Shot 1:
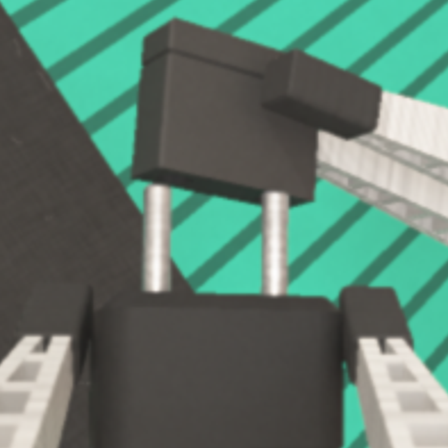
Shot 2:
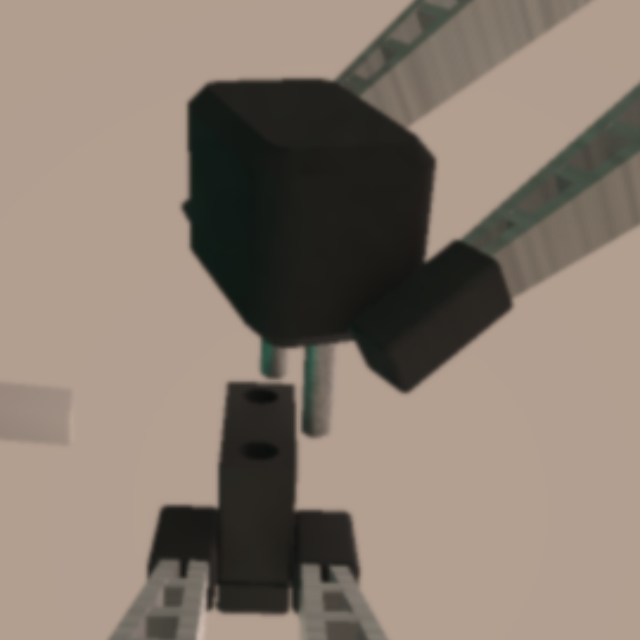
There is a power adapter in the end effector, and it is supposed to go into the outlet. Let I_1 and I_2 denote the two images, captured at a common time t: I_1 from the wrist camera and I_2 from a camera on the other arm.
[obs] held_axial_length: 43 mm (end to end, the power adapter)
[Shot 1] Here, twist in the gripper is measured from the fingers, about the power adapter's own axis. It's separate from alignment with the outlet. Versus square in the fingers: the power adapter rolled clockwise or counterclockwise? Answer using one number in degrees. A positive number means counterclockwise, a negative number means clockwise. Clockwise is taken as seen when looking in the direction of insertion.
-11
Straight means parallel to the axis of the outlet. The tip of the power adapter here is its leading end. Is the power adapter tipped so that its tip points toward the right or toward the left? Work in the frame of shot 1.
Its tip points toward the left.
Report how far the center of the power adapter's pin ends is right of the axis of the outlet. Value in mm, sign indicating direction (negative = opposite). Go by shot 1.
-1.2
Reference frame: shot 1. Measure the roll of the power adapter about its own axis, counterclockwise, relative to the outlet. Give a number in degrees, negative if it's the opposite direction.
19
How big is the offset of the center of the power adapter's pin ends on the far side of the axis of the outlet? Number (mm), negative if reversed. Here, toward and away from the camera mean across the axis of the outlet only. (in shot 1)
-6.4
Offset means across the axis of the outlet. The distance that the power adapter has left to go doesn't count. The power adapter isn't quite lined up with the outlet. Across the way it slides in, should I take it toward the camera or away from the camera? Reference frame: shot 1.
away
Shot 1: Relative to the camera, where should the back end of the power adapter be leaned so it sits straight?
Toward the camera
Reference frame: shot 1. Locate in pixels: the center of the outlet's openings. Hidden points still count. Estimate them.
(224, 190)
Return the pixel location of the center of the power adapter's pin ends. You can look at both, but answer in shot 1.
(217, 189)
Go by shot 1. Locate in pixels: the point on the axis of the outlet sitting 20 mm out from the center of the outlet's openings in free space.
(216, 309)
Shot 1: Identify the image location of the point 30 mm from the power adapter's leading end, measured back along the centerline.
(215, 377)
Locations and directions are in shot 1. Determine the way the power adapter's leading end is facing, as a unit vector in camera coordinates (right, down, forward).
[0.00, -0.99, 0.11]
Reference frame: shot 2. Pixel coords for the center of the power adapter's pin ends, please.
(293, 402)
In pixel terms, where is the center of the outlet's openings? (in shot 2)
(259, 422)
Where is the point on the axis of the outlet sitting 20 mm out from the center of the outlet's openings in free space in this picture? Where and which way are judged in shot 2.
(264, 292)
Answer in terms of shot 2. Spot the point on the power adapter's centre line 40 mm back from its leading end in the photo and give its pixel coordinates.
(305, 134)
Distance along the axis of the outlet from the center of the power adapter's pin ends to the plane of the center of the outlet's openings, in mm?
1.5 mm
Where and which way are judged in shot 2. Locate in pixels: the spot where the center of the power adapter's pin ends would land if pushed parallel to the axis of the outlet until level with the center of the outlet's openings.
(293, 411)
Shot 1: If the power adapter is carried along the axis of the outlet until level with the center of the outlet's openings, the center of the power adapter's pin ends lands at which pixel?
(218, 180)
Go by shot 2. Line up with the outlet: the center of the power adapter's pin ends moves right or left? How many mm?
left, 5.0 mm
